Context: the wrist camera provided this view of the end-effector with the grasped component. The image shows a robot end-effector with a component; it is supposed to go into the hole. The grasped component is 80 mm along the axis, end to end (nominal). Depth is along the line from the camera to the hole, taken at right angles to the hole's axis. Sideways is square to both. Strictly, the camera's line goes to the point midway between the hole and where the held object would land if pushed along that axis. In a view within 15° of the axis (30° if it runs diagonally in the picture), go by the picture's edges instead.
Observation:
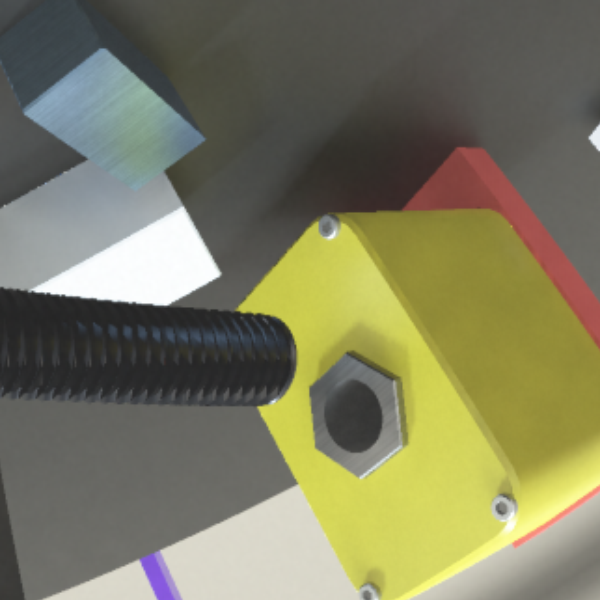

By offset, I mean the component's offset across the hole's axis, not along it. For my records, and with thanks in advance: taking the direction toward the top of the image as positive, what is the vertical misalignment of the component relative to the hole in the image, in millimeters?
+14 mm

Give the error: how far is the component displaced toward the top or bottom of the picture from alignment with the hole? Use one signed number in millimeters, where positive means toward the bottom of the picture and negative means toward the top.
-14 mm

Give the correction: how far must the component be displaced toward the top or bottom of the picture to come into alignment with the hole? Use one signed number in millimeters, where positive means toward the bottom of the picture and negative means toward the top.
+14 mm

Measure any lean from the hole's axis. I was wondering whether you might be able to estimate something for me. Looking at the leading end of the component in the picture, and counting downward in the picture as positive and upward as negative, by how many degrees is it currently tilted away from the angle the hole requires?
+9°

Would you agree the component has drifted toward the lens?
Yes
